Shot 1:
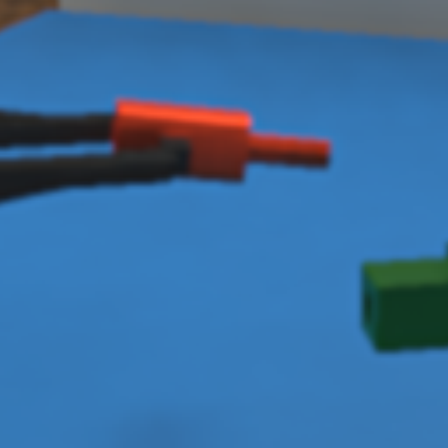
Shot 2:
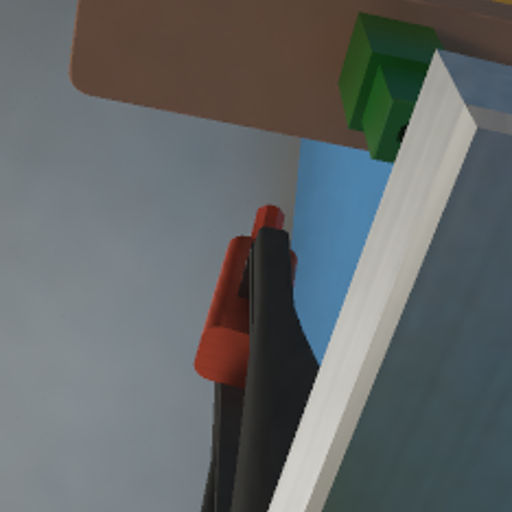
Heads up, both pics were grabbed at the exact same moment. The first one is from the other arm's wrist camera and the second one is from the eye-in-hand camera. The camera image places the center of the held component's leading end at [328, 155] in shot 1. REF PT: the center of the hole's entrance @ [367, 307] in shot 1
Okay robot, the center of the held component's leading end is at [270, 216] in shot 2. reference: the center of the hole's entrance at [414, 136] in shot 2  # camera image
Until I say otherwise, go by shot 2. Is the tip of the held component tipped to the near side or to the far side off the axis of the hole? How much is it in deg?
0.3° to the near side

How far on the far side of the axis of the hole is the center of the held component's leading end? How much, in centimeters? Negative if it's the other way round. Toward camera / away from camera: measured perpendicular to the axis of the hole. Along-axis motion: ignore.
0.87

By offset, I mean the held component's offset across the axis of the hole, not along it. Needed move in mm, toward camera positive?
8.7 mm

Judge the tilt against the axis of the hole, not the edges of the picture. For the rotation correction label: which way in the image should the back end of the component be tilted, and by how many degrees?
Right, 8.3°
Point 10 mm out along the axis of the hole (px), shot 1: [309, 311]
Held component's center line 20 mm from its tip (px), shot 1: [214, 145]
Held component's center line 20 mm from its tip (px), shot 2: [254, 285]
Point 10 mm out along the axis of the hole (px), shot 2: [424, 164]
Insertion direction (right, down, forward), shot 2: [0.00, -0.49, 0.87]
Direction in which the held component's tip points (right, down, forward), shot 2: [0.14, -0.51, 0.85]
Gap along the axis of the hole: 0.28 cm
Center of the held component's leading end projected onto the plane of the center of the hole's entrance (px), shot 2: [270, 208]
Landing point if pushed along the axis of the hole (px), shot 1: [344, 154]

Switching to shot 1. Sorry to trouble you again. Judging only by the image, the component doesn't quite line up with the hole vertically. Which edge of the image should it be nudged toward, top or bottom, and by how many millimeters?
Bottom, 26.2 mm
